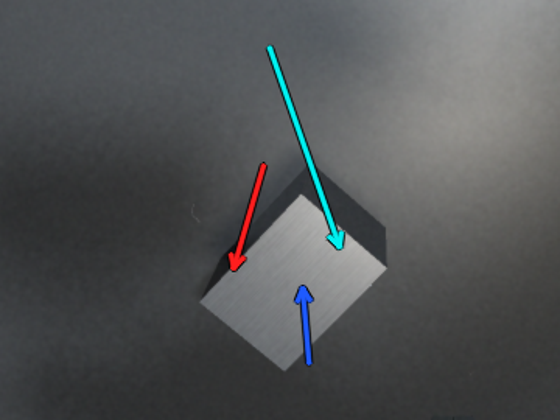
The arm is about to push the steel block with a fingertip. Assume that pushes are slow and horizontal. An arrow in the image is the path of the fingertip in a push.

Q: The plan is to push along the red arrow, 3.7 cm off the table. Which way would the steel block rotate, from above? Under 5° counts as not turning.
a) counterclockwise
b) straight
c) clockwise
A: a
